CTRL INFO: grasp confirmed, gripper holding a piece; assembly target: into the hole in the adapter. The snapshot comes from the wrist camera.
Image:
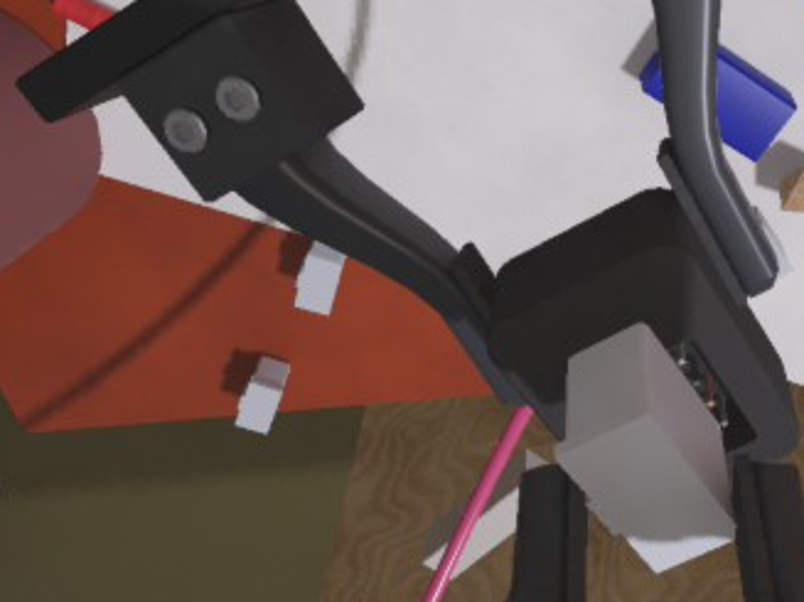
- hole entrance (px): (690, 407)
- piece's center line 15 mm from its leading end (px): (651, 479)
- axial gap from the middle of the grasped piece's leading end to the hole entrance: 8.3 mm
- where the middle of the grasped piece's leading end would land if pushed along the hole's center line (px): (643, 354)

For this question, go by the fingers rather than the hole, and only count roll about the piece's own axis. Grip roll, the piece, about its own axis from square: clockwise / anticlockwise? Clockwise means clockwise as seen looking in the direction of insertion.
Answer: anticlockwise

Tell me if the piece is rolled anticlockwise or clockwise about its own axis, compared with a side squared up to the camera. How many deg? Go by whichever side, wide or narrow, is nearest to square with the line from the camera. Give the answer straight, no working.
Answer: anticlockwise, 28°

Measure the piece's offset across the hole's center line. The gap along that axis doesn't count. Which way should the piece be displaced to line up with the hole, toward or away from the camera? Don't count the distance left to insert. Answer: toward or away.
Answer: away

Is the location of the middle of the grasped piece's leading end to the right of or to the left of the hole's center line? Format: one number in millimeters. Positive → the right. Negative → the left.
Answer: -5.5

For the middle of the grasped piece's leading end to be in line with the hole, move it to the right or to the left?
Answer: right
